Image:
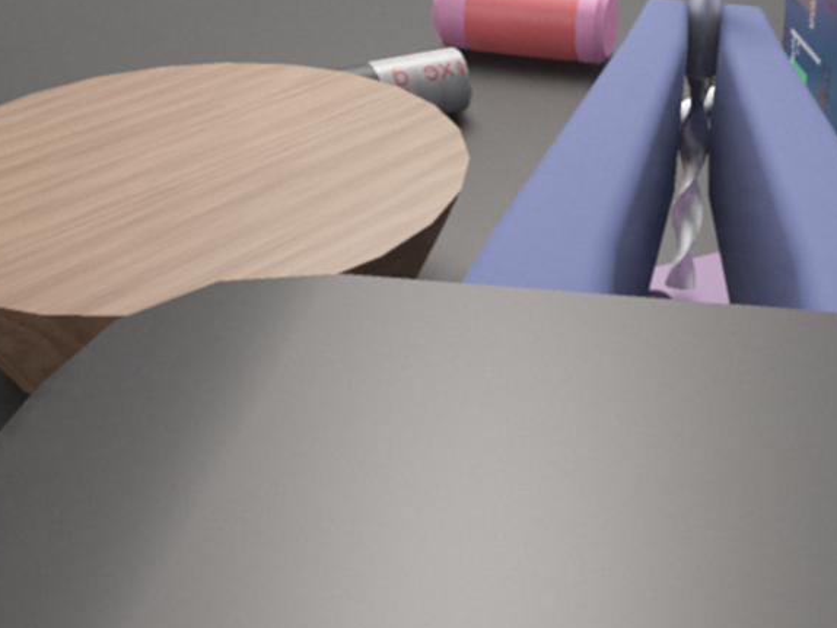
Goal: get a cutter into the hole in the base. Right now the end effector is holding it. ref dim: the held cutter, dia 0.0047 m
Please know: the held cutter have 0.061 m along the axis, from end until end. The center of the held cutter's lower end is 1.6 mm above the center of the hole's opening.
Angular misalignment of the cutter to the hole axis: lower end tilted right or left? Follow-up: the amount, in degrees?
3° left
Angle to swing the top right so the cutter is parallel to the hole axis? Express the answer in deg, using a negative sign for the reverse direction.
-3
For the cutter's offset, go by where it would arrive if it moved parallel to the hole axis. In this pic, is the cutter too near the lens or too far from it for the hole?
Too far
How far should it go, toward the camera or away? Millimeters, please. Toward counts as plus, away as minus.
+1.2 mm
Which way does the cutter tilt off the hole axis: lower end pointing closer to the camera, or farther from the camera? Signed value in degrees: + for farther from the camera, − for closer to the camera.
-4
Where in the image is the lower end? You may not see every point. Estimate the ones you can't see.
(680, 286)
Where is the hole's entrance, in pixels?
(654, 298)
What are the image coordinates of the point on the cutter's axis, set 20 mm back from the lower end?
(691, 164)
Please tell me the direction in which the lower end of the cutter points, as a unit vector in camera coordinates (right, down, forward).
[-0.10, 0.92, 0.37]
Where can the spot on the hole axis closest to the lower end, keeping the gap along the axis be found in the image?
(654, 289)
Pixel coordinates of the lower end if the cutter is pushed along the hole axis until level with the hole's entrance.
(679, 295)
